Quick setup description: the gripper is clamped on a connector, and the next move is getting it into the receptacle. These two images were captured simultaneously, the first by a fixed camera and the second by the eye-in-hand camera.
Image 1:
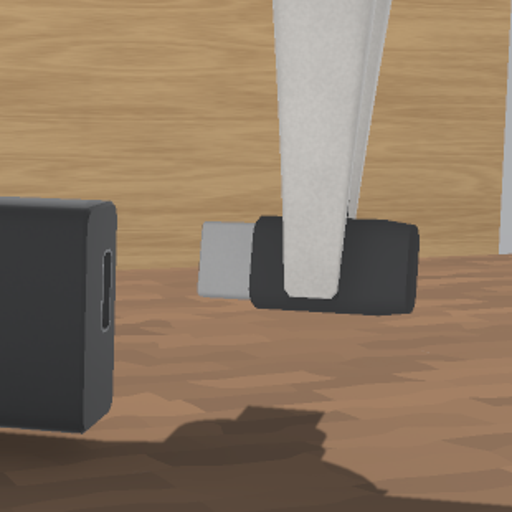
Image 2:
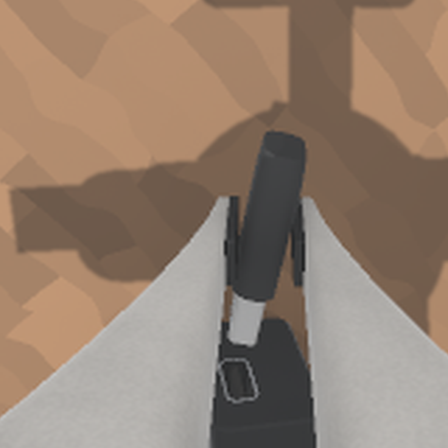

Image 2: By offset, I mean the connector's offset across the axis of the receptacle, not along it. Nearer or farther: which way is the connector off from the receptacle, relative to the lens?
Nearer

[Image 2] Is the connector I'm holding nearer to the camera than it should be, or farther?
It's nearer than it should be.

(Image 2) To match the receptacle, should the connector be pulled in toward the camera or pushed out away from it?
Pushed out

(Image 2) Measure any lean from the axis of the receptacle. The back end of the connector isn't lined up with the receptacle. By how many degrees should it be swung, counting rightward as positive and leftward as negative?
-12°

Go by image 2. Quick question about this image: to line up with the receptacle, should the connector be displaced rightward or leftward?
It should be displaced leftward.

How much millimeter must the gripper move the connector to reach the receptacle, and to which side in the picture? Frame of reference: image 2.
1.2 mm to the left

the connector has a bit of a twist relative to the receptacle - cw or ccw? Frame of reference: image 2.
cw

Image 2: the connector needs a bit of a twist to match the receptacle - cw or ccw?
ccw

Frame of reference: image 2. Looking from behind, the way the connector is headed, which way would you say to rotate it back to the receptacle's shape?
Counterclockwise.
